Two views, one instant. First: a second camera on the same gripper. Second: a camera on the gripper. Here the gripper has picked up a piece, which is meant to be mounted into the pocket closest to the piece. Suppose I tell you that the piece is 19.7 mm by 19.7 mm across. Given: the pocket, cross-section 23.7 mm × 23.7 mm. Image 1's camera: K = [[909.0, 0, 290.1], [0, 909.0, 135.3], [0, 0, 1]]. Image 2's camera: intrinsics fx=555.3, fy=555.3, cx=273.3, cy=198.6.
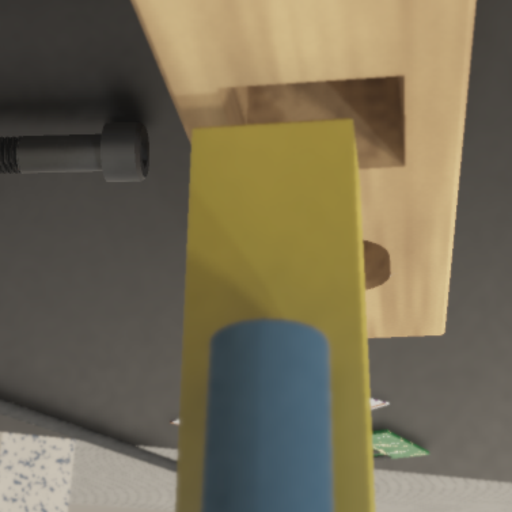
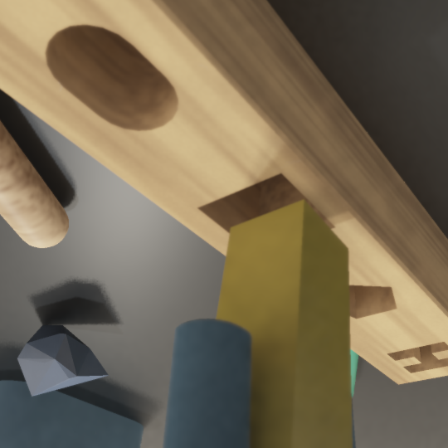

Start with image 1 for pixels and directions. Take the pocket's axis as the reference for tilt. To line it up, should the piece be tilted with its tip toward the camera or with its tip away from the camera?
Tilt it 4.2° with its tip away from the camera.

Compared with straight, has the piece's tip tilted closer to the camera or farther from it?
Closer to the camera.

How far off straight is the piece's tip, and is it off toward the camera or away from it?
4.2°, toward the camera

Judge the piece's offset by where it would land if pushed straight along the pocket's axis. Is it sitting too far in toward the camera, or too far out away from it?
Too far in toward the camera

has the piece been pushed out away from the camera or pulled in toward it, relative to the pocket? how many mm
pulled in toward the camera, 2.4 mm

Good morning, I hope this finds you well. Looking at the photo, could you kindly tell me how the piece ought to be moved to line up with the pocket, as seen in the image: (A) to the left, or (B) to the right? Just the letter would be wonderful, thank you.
B

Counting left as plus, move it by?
-4.9 mm
